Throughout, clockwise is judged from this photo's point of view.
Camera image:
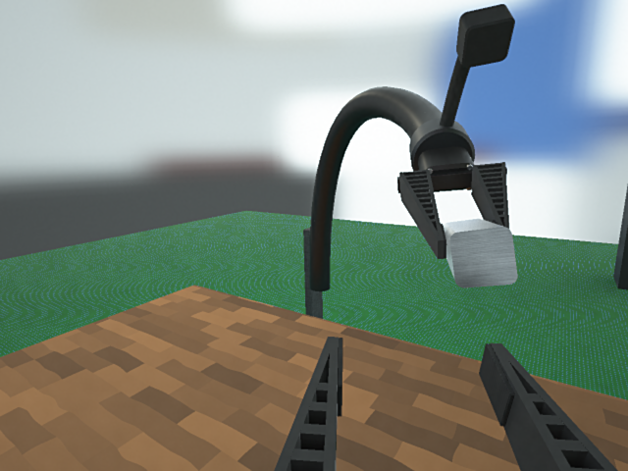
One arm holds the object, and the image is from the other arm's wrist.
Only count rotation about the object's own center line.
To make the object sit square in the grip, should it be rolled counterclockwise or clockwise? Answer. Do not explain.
clockwise
